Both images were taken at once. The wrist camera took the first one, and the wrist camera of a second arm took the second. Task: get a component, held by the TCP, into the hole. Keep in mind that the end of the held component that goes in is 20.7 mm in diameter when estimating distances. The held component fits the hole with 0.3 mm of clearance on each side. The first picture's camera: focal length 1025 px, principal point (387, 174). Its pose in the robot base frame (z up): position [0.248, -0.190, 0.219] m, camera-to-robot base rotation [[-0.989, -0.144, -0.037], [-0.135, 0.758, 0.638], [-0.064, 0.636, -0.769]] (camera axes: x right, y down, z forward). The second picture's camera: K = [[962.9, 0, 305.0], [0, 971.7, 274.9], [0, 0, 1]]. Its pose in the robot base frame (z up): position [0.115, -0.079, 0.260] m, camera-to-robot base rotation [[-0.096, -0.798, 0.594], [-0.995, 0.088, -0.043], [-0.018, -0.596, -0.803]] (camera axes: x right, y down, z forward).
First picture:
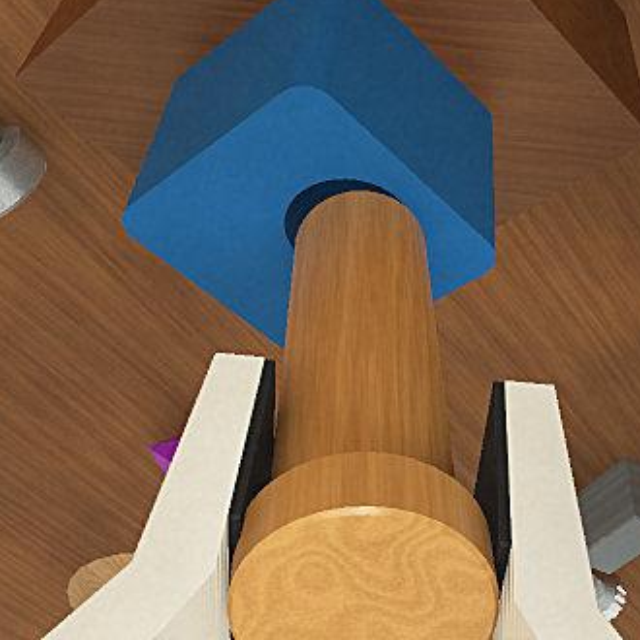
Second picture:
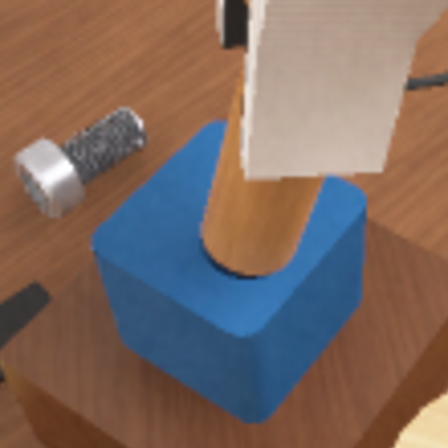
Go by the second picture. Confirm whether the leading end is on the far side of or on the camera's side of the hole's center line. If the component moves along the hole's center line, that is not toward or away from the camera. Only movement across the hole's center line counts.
camera's side

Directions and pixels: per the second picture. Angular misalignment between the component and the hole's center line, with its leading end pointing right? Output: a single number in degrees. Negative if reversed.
-15

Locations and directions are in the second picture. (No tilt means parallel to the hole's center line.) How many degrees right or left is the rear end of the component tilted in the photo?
15° right.

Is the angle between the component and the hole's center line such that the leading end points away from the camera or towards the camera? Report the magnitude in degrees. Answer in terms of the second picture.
away, 4°

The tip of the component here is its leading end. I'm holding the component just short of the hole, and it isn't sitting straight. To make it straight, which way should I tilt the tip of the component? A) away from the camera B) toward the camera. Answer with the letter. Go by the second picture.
B

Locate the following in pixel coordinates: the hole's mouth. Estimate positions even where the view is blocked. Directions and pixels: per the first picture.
(348, 229)

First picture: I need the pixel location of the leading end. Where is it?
(360, 249)

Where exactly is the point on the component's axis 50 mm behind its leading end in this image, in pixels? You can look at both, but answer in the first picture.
(362, 465)

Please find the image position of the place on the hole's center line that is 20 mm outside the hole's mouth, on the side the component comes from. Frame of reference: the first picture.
(336, 320)

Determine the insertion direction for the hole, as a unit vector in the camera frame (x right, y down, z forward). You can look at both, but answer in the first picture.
[0.06, -0.64, 0.77]

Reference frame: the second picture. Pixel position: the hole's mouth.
(249, 239)

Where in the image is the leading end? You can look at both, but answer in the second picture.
(249, 234)

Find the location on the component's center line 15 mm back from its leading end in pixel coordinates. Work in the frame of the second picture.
(264, 190)

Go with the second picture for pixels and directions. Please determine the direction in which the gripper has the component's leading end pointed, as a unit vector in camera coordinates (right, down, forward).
[-0.24, 0.55, 0.80]

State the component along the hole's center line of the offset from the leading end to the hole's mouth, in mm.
4.5 mm

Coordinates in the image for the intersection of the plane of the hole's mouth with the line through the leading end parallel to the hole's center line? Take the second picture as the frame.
(251, 247)

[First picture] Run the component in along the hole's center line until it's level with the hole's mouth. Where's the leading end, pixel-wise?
(362, 229)
